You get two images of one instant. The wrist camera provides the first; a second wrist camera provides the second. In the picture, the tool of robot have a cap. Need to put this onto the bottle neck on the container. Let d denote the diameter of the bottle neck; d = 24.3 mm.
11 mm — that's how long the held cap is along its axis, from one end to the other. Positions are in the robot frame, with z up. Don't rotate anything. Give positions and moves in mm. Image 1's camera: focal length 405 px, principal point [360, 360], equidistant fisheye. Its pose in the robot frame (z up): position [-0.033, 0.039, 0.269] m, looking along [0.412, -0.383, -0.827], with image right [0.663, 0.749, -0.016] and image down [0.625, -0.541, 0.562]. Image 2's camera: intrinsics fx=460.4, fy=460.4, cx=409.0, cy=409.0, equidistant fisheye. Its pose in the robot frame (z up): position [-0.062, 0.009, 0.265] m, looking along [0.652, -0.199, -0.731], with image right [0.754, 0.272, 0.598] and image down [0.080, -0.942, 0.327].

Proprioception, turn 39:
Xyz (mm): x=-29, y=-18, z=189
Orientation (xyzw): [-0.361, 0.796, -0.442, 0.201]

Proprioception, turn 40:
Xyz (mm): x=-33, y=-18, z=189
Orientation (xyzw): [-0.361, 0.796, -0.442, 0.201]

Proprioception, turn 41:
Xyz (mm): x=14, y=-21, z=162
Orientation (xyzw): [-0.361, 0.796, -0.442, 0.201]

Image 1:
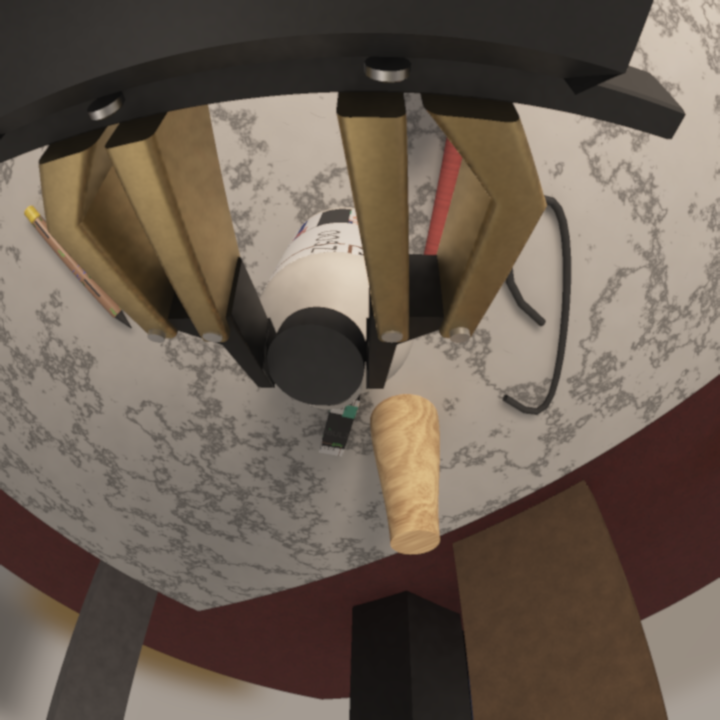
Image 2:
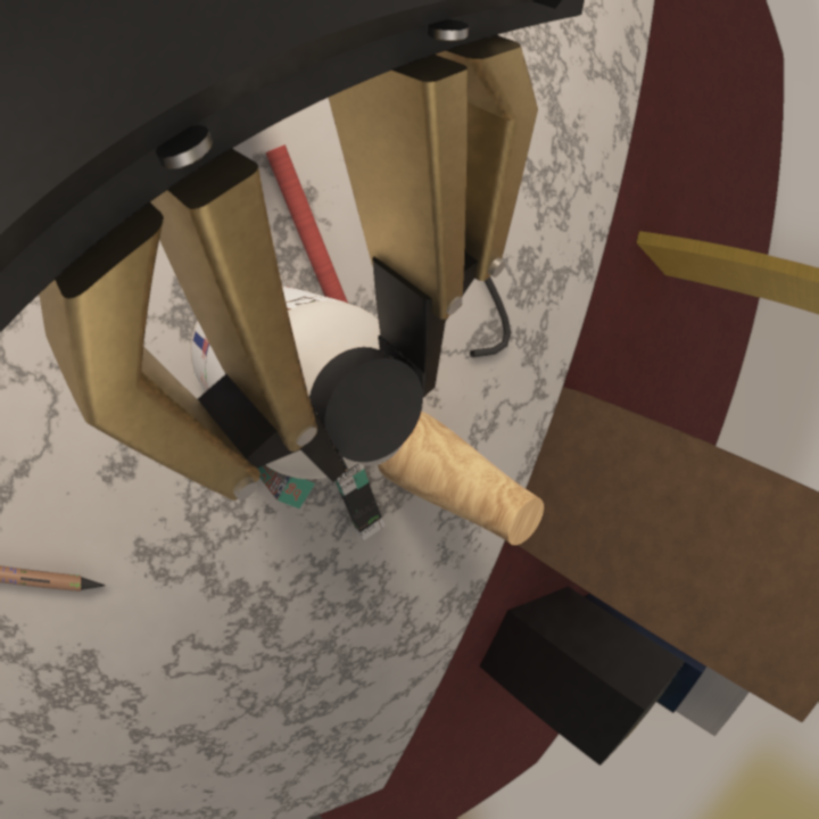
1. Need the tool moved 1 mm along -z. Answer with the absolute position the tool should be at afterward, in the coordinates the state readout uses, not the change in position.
x=14, y=-21, z=161

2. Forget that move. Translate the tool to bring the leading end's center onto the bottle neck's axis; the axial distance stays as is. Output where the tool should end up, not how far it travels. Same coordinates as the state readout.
x=27, y=-31, z=162

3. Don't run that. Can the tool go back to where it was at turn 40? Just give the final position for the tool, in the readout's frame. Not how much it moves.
x=-33, y=-18, z=189

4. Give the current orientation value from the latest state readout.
[-0.361, 0.796, -0.442, 0.201]
